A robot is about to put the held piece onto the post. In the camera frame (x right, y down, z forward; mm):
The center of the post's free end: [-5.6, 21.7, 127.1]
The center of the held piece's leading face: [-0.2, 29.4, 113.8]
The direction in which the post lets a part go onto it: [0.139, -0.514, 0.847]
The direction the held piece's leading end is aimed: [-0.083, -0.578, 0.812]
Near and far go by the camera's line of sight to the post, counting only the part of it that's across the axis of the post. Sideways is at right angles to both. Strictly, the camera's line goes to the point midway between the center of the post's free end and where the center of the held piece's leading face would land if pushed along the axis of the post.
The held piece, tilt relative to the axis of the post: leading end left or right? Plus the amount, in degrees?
13.3 degrees left

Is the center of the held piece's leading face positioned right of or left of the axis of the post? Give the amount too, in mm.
7.3 mm right

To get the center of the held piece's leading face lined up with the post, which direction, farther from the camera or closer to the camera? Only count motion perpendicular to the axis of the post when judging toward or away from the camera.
farther

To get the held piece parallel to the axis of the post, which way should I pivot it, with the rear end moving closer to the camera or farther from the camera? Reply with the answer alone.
closer
